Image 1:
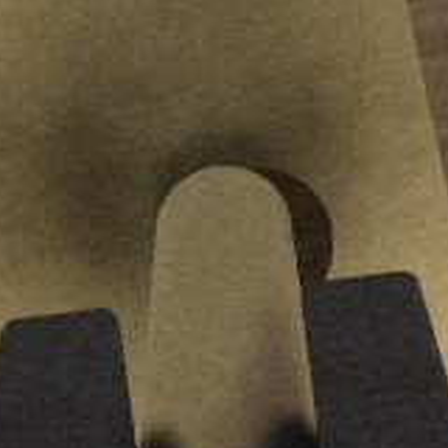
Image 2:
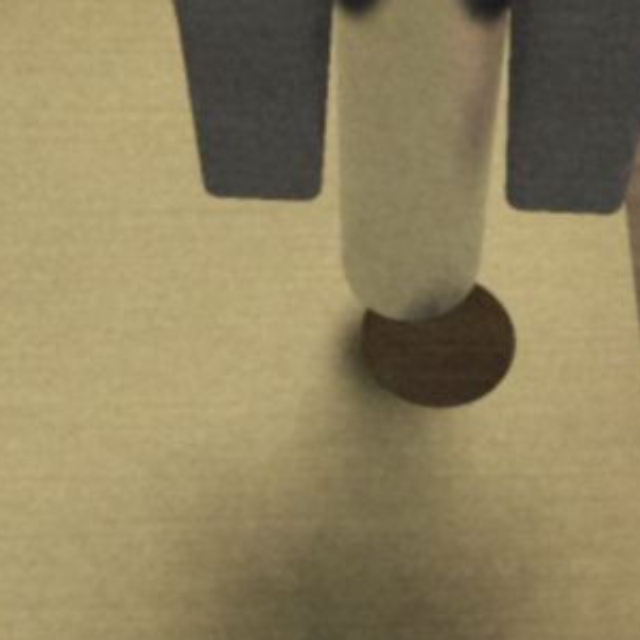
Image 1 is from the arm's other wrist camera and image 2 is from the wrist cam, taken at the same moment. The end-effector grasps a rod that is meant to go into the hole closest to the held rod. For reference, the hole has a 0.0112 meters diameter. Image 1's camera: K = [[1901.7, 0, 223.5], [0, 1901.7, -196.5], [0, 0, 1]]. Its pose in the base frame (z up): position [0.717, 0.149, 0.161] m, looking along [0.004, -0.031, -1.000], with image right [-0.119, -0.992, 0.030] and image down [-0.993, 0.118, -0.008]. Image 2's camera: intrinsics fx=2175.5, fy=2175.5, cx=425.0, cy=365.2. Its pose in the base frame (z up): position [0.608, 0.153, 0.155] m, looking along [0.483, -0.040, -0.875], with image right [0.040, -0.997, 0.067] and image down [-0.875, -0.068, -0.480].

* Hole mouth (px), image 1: (258, 243)
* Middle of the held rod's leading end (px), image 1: (224, 232)
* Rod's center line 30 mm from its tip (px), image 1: (228, 418)
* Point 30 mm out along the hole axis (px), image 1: (283, 357)
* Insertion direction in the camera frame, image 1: [-0.03, 0.01, 1.00]
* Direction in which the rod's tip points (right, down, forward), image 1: [-0.01, -0.12, 0.99]
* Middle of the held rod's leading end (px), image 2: (410, 256)
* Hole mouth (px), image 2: (437, 339)
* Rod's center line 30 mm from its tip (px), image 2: (420, 34)
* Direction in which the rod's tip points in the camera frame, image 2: [-0.02, 0.37, 0.93]
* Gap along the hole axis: 6.7 mm
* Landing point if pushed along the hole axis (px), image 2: (405, 305)
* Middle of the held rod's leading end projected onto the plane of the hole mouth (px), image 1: (221, 212)
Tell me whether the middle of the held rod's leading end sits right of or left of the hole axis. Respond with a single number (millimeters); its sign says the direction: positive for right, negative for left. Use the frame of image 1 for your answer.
-2.8
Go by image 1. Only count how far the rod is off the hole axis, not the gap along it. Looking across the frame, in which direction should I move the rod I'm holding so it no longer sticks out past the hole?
To the right.
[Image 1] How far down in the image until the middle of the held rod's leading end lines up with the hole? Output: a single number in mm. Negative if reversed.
2.3
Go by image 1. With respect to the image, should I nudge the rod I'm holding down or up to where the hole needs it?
down
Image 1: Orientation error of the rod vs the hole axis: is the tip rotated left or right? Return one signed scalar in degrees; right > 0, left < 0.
1
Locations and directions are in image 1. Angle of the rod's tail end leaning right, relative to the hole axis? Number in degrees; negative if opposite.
-1
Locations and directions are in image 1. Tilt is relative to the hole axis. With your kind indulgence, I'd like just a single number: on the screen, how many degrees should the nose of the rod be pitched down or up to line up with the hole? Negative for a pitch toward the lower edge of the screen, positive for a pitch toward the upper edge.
-7°
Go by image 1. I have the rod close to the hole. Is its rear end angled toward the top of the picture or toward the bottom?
Bottom
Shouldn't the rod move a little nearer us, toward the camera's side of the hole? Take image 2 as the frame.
Yes
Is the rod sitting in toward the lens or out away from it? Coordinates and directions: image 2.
out
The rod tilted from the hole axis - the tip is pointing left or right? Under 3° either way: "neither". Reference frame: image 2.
neither
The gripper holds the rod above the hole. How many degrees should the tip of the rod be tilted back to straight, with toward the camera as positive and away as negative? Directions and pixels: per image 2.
+7°
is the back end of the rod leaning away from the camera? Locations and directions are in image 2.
no
